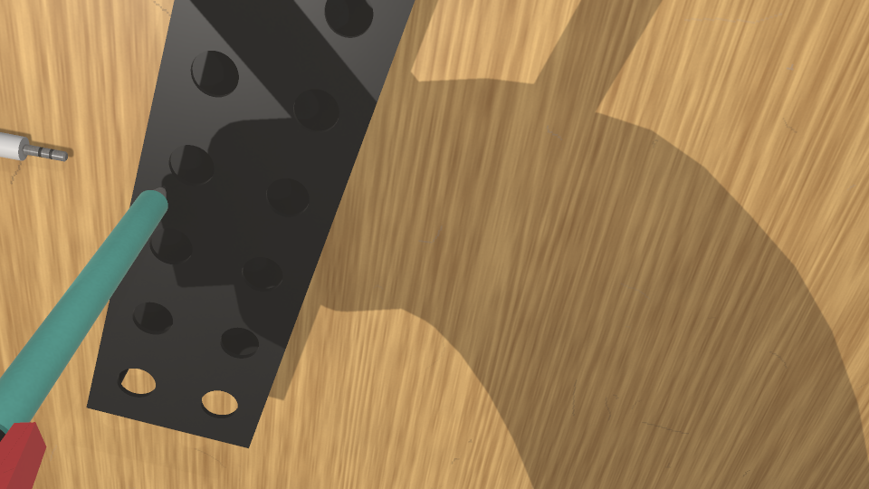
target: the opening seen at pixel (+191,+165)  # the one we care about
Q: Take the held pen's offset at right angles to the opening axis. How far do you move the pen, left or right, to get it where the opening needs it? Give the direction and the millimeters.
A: 9 mm right
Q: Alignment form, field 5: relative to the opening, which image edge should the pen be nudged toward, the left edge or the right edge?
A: Right edge
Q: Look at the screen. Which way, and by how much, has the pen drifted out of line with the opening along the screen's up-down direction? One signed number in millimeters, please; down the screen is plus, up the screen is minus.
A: +6 mm
